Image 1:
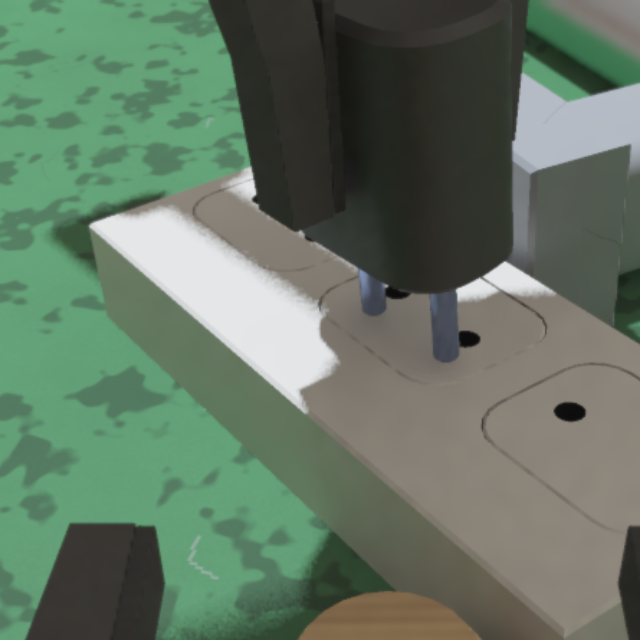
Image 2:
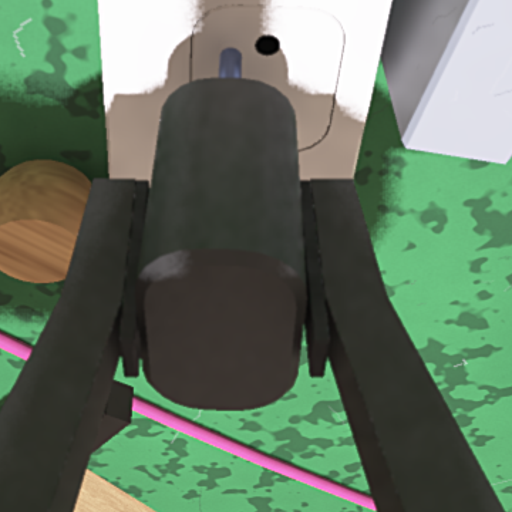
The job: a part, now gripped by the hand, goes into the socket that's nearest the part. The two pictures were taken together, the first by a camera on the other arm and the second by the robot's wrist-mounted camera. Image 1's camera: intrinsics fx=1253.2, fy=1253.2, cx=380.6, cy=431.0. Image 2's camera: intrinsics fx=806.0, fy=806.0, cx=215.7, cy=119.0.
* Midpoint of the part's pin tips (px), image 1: (409, 332)
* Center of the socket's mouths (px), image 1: (430, 314)
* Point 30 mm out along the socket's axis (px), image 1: (429, 156)
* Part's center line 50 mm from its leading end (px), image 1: (388, 49)
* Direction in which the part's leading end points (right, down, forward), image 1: [0.08, 0.77, 0.64]
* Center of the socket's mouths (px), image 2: (263, 84)
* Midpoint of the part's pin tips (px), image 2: (230, 94)
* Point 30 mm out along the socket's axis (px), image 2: (271, 192)
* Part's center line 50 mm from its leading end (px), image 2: (221, 294)
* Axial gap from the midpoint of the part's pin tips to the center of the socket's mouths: 0.4 mm
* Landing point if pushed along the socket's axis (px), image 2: (230, 92)
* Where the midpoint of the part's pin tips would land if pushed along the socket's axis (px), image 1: (409, 334)
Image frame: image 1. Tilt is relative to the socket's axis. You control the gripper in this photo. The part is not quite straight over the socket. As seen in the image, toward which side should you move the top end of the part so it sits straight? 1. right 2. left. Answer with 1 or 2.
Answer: 1
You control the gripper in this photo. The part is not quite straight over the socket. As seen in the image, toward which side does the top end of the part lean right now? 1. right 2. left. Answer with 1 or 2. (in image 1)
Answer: 2
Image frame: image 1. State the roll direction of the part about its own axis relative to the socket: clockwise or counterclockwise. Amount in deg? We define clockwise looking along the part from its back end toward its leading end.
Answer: Counterclockwise, 2°
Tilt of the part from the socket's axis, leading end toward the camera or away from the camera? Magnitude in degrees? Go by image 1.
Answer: Away, 1°
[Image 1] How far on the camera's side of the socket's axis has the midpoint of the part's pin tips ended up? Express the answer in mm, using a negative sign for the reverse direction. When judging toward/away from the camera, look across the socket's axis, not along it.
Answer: 6.0
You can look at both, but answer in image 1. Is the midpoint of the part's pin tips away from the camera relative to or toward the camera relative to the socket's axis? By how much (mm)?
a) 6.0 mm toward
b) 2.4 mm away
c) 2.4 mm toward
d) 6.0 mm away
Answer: a
